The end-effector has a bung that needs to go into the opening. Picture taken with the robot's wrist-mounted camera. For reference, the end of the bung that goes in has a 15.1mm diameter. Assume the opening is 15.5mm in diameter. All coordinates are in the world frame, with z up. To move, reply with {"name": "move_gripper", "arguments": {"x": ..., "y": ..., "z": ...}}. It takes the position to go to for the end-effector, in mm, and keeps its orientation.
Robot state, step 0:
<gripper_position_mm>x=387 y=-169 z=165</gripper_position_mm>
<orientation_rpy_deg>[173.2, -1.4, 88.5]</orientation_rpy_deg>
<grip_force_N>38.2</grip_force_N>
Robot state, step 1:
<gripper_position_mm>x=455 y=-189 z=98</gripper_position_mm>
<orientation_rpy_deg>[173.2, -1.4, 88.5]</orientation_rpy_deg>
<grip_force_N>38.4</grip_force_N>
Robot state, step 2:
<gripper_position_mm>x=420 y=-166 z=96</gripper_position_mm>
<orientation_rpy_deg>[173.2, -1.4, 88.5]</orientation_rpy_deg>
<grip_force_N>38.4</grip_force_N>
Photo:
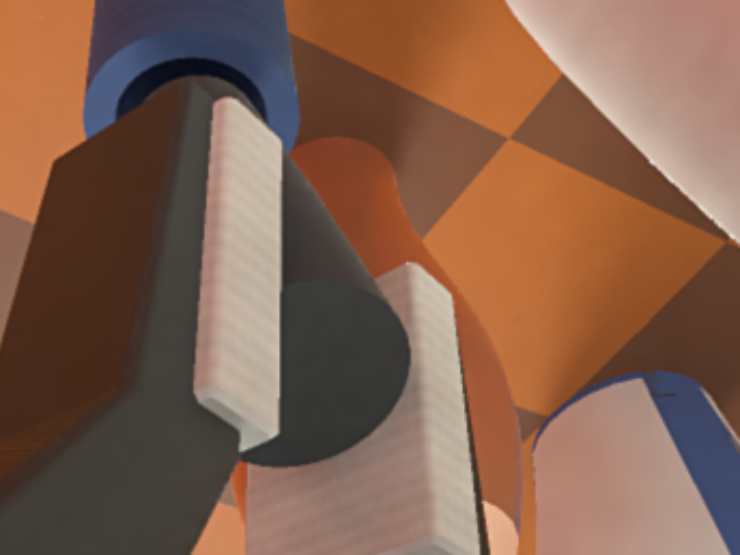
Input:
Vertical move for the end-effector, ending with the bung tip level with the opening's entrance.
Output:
{"name": "move_gripper", "arguments": {"x": 420, "y": -166, "z": 92}}
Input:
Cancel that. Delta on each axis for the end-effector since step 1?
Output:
x=-35 y=23 z=-2
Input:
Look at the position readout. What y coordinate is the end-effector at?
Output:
-166
